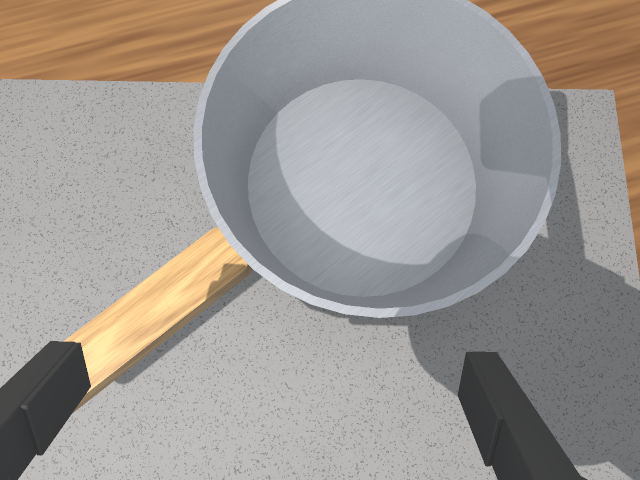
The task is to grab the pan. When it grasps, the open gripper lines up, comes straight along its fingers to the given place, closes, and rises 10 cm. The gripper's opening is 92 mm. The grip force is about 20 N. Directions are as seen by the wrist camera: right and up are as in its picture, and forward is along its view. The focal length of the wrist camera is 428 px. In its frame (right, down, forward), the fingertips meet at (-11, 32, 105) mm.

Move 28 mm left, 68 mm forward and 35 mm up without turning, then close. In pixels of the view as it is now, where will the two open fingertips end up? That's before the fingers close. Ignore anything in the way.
(107, 228) and (335, 234)

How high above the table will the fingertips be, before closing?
67 mm

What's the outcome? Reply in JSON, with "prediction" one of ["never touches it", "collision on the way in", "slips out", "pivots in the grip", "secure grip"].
{"prediction": "slips out"}

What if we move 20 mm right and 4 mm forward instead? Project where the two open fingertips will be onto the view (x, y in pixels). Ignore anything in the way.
(175, 359) and (535, 368)

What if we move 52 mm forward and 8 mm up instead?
(165, 301) and (415, 307)

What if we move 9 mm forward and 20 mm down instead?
(105, 429) and (449, 437)

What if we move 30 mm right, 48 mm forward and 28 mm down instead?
(244, 402) and (502, 408)
